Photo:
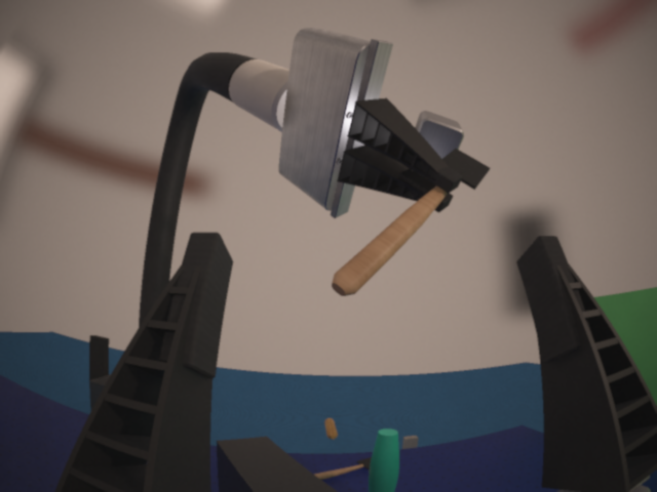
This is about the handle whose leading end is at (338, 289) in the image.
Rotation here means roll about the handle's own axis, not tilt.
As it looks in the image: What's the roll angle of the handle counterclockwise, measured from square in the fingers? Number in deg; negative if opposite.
0.2
